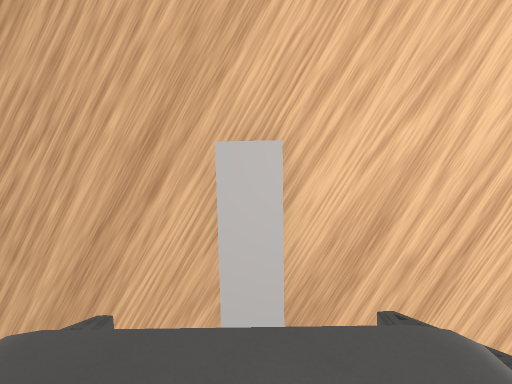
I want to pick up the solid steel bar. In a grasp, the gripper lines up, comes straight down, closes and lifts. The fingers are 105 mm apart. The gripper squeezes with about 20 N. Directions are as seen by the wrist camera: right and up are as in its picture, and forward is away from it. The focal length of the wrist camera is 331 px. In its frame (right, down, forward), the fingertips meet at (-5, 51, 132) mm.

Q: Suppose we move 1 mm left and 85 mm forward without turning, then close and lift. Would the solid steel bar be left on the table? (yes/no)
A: yes

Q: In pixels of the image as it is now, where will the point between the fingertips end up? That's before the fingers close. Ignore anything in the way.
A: (246, 270)

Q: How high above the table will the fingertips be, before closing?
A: 22 mm
